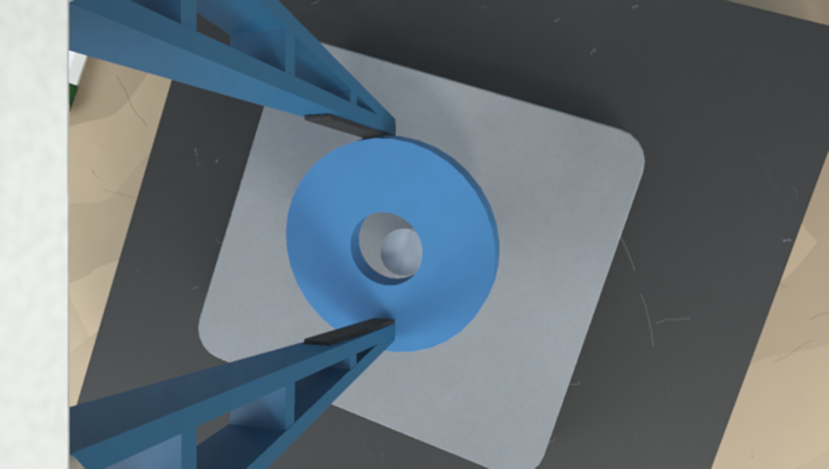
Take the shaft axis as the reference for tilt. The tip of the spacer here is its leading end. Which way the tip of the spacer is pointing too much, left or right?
It points too much to the right.
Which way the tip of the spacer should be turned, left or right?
It should be turned to the left.
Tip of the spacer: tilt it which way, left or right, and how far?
6° to the left
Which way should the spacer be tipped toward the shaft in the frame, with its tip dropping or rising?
dropping
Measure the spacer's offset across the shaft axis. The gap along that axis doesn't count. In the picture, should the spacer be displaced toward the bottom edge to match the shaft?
Yes
